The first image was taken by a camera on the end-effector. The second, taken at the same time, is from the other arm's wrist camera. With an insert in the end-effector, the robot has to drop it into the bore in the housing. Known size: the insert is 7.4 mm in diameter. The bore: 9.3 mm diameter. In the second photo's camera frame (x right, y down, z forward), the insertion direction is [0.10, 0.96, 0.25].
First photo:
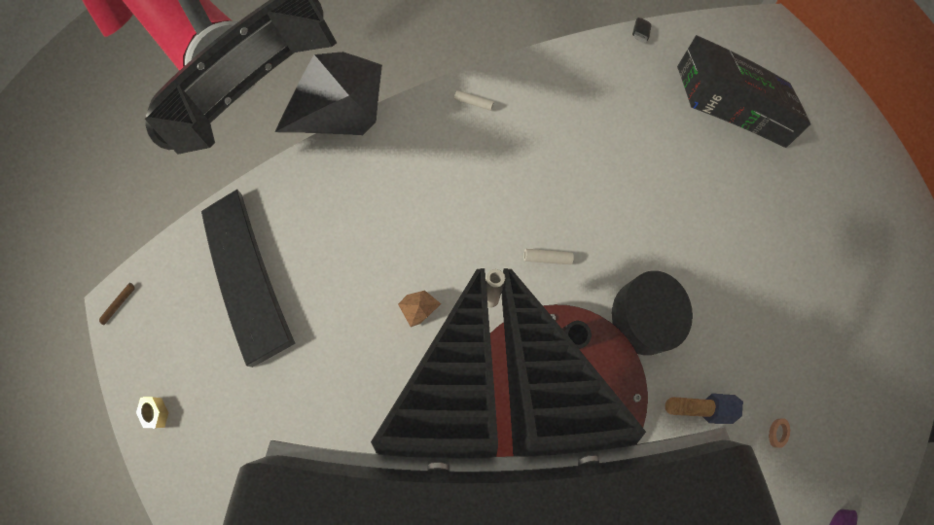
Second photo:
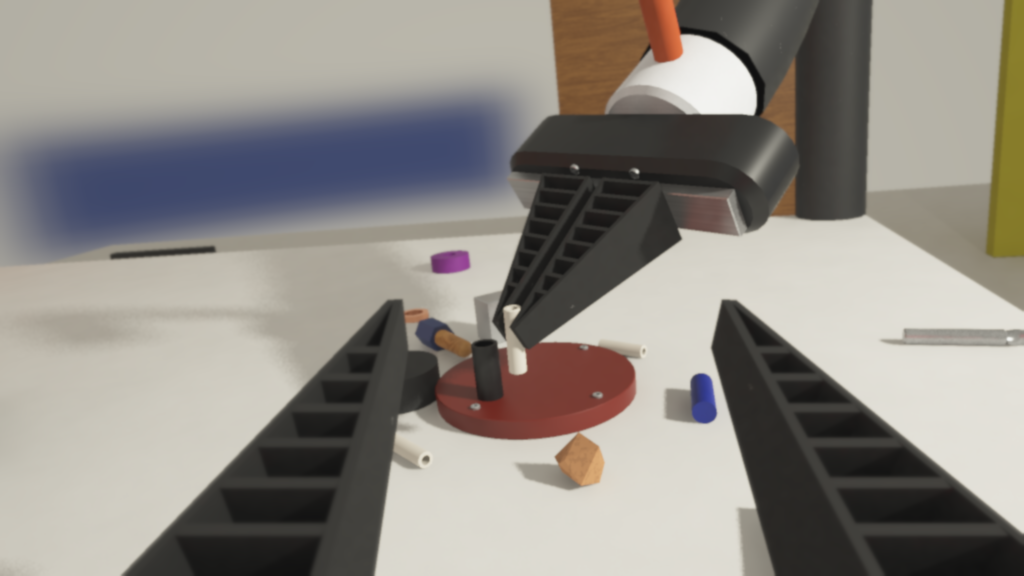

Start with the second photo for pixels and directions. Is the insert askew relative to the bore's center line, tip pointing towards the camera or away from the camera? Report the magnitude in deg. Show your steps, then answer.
If it were straight, the insert would be seen about 68° from end-on
It's seen about 65° from end-on
Its back end leans 68 - 65 = 3° towards the camera, so its tip points away from the camera
Final answer: Away, 3 degrees
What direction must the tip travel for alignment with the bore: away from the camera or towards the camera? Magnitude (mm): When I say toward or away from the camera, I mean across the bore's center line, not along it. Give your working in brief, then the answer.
The second photo: tip at (517,370), bore at (484,343)
The first photo: tip at (490,299), bore at (578,334)
Let g be the gap along the axis, d the offset away from the second photo's camera, and s the offset to the right in the second photo
s ≈ 13.7 mm
In the second photo it looks -13.1 mm out along the axis: 0.95 g + 0.33 d - 0.01 s = -13.1
In the first photo it looks -31.1 mm across the axis (down is positive): 0.9 d + 0.44 s = -31.1
Solving: g = 0.7 mm, d = -41.3 mm
Final answer: Away, 41.3 mm
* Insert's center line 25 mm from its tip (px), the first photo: (494,280)
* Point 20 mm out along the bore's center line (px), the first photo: (595,325)
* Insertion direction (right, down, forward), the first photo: [-0.06, 0.36, 0.93]
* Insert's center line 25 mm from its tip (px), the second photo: (513,315)
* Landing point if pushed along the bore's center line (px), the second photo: (518,371)
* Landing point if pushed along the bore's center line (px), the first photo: (490,299)
